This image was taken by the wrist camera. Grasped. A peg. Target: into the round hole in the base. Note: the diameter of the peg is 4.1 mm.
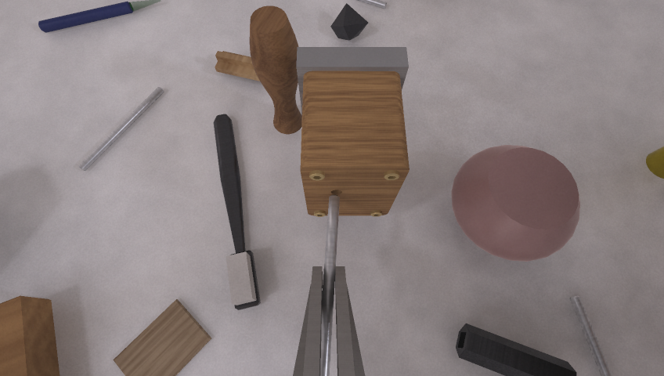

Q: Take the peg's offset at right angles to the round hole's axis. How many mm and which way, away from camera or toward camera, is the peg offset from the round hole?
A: 1.8 mm away from the camera.

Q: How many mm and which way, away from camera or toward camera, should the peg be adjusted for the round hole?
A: 1.8 mm toward the camera.

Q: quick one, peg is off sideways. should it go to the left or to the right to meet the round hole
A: to the right

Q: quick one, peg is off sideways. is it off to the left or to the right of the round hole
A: to the left
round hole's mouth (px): (336, 192)
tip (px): (334, 195)
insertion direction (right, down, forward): [-0.01, -0.92, 0.38]
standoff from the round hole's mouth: 0.8 mm
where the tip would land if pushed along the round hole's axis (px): (334, 193)
